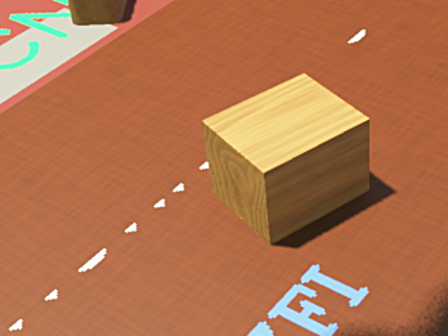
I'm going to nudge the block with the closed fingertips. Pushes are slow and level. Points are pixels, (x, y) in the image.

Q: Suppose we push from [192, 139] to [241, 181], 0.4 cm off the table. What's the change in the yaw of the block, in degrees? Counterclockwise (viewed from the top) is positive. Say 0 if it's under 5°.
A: 21
